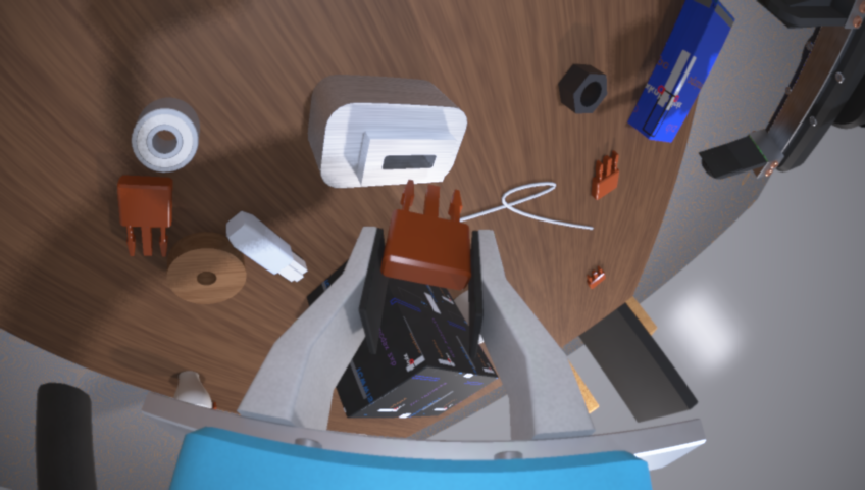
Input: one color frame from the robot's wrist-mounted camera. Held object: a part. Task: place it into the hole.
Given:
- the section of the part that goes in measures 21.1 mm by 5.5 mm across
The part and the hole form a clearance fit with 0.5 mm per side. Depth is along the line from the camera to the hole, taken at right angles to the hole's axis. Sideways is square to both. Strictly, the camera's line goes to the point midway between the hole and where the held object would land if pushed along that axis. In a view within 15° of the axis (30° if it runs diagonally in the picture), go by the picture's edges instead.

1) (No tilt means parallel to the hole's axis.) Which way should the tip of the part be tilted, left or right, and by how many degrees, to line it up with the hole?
Left, 21 degrees
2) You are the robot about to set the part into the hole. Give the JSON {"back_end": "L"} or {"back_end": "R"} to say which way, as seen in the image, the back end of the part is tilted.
{"back_end": "L"}
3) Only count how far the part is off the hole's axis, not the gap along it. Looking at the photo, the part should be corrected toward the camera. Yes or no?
Yes
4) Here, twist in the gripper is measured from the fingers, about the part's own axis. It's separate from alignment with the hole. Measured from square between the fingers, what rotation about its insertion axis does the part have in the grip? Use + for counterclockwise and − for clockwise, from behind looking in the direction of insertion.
-14°
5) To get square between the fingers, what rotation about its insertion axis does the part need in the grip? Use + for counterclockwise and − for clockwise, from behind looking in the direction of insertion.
14°
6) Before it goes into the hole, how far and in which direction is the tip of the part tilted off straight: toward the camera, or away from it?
20° away from the camera
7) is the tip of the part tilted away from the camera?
yes
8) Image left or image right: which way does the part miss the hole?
Image right
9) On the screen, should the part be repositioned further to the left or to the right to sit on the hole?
It should be repositioned further to the left.
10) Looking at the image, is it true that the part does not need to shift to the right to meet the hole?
Yes
